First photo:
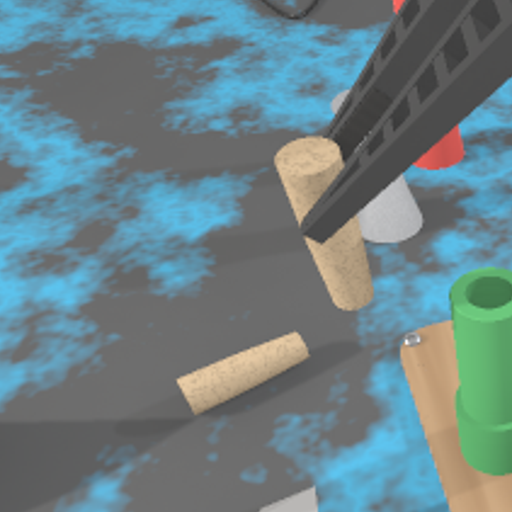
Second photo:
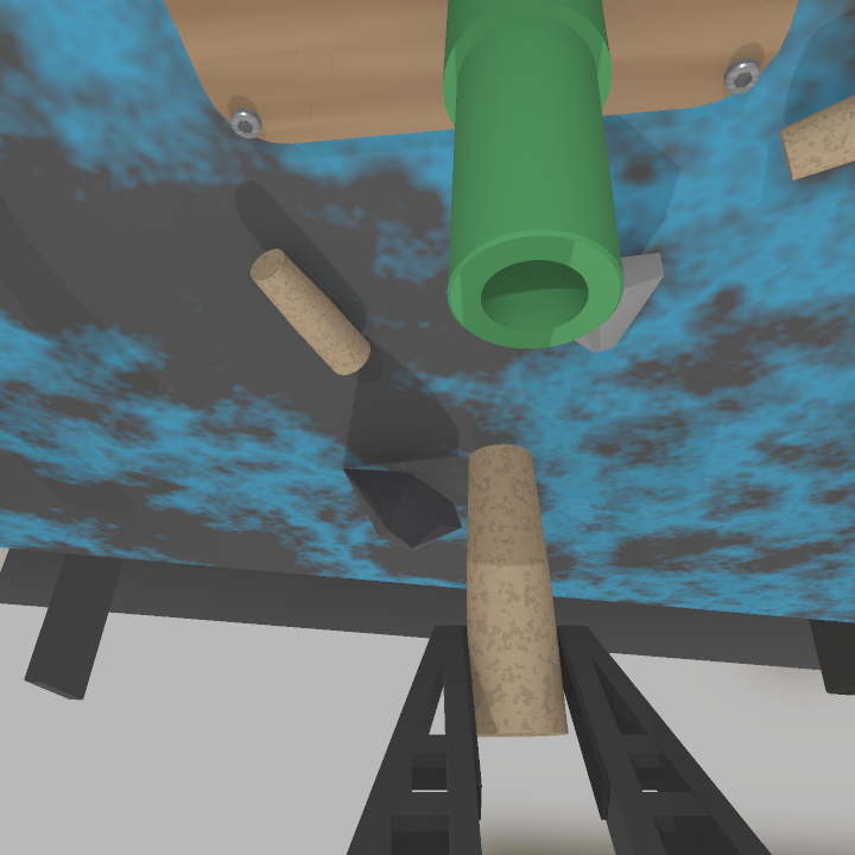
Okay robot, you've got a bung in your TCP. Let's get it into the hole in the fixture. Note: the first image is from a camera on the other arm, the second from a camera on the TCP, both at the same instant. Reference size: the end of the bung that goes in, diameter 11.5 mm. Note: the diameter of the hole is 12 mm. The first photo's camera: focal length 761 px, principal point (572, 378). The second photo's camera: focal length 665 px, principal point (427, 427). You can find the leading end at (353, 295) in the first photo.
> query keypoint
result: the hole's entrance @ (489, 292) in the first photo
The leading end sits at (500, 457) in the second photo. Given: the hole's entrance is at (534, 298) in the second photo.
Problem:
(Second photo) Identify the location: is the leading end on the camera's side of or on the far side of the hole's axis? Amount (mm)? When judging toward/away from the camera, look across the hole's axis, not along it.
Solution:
31 mm to the far side

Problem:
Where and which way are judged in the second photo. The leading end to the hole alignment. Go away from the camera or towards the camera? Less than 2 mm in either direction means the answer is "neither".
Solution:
towards

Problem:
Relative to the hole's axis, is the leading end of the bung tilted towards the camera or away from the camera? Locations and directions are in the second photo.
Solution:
towards

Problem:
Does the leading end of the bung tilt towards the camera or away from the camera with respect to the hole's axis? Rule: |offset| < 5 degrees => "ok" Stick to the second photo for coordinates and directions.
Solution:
ok

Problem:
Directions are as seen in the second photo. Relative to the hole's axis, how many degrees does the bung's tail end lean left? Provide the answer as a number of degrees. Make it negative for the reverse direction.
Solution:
-3

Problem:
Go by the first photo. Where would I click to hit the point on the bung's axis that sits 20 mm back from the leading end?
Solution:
(331, 227)

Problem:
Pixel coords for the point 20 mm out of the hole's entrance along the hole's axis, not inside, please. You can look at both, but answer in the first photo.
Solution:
(485, 223)

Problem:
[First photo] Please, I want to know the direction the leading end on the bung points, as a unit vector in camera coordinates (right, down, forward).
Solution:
[0.01, 0.62, 0.78]

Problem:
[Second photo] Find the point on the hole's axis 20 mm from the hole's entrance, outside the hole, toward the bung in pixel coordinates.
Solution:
(540, 456)

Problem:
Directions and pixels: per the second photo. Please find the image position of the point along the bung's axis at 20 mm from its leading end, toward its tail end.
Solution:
(508, 591)

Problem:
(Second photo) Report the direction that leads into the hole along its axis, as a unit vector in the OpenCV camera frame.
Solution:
[0.05, -0.86, 0.50]

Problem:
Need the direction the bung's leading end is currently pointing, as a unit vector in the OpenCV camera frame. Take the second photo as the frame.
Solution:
[-0.01, -0.89, 0.46]

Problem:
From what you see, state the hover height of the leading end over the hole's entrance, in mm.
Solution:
4

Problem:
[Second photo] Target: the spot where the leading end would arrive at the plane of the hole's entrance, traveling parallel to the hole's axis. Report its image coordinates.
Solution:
(499, 435)

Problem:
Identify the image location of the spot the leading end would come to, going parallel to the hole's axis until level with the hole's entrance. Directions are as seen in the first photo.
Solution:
(356, 307)
